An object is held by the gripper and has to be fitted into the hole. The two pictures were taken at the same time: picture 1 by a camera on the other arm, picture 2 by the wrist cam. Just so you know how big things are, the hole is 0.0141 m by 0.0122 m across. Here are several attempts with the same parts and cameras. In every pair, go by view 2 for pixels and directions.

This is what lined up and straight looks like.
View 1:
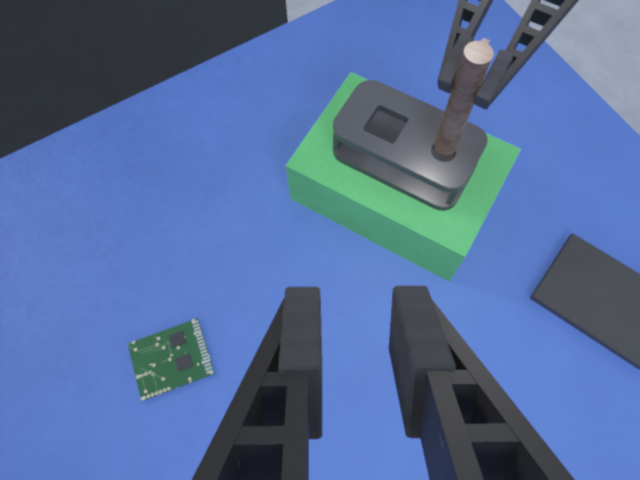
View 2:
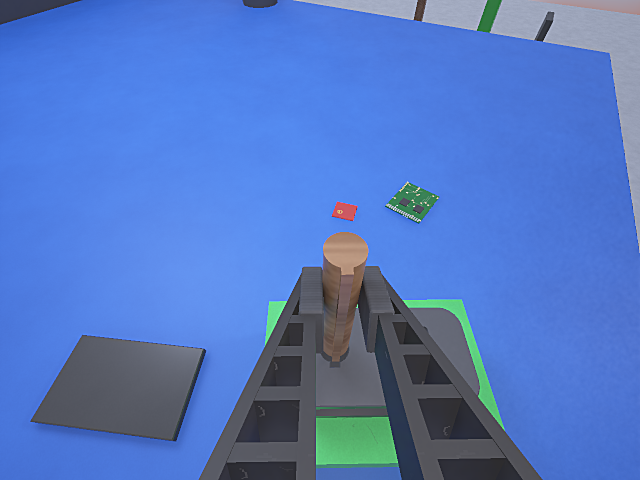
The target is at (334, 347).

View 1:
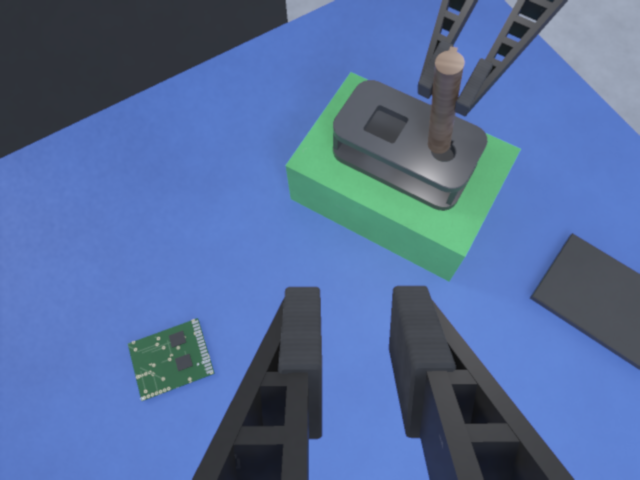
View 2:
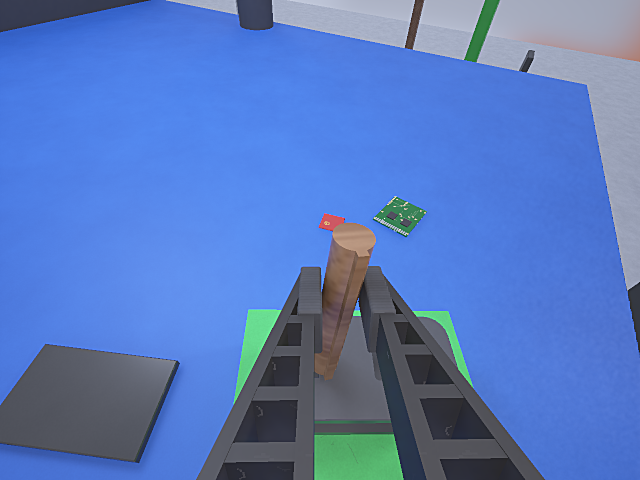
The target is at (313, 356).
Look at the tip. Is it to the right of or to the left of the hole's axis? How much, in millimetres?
Right, 4.1 mm
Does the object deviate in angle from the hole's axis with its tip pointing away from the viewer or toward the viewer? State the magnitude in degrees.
Toward, 7 deg
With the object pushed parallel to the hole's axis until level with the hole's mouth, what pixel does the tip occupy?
(323, 362)
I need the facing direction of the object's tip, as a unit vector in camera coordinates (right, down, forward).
[-0.11, 0.75, 0.65]

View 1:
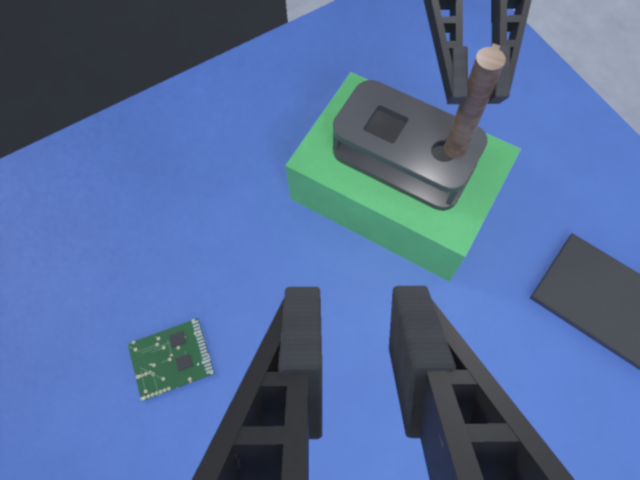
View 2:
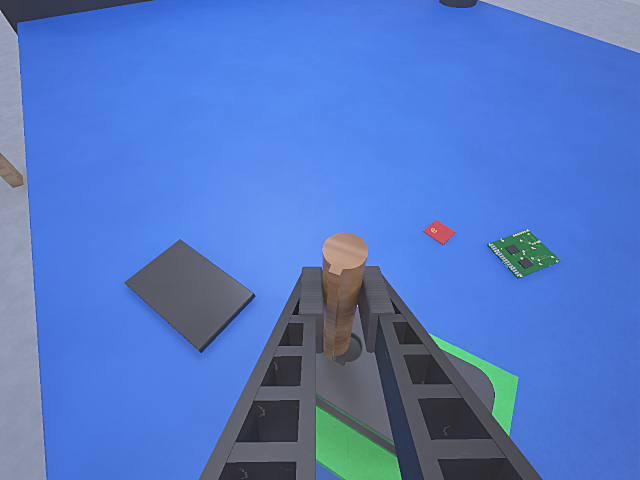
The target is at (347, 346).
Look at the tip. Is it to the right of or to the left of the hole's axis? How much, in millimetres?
Left, 5.4 mm
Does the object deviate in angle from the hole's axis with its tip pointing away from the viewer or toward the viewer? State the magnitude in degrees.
0 deg
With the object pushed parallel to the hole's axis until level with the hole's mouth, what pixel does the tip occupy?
(335, 344)
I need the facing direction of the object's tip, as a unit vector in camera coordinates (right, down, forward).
[0.00, 0.61, 0.79]

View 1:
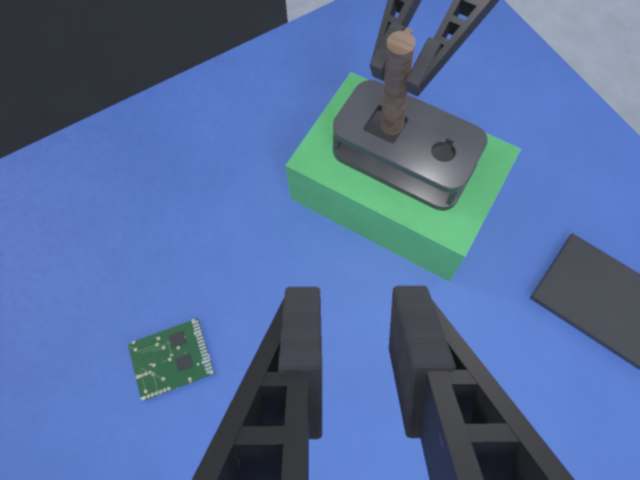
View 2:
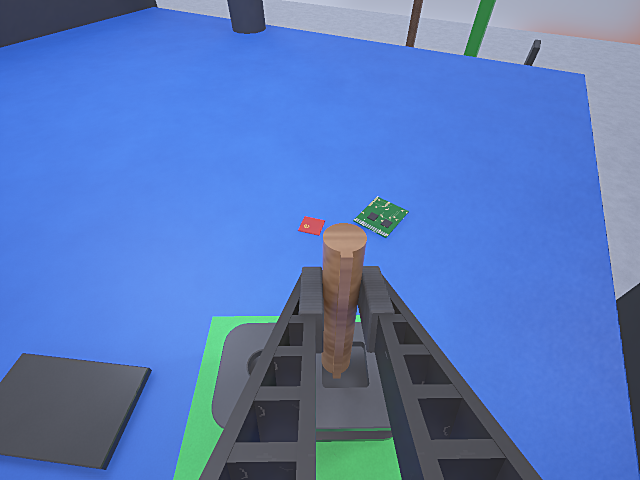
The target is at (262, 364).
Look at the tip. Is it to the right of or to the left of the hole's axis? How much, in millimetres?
Right, 29.4 mm
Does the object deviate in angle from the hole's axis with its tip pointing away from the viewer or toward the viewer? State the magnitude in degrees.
Toward, 6 deg
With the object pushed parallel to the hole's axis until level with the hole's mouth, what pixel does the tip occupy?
(335, 362)
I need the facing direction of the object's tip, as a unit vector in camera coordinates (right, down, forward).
[0.00, 0.74, 0.67]

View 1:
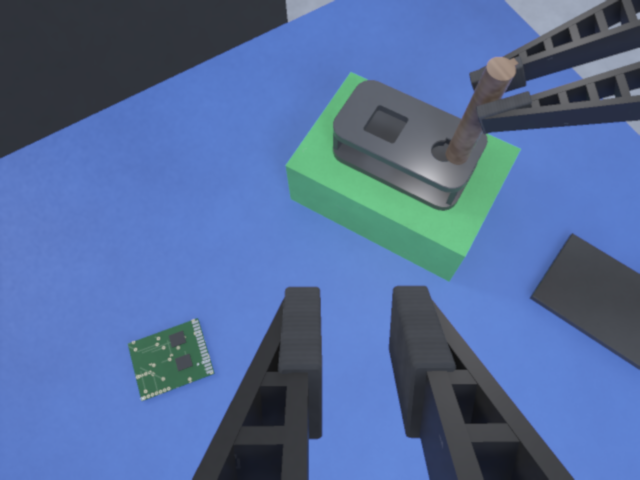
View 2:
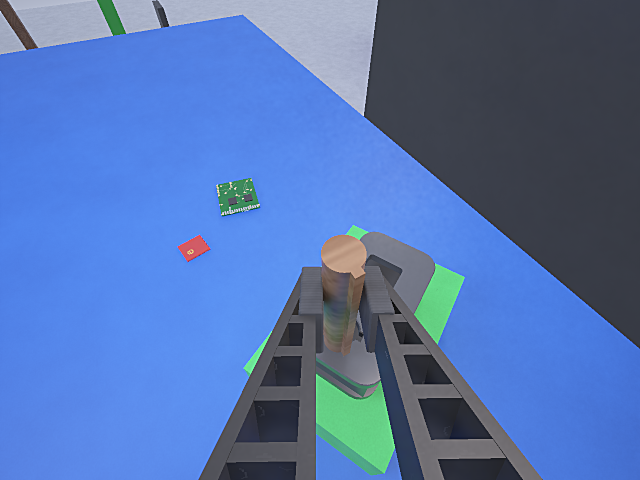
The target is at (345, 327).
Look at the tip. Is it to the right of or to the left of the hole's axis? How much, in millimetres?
Left, 3.0 mm
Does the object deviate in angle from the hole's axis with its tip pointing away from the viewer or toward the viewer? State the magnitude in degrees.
Away, 3 deg
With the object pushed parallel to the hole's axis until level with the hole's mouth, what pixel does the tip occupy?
(337, 340)
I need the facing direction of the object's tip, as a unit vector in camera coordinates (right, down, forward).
[0.02, 0.58, 0.81]
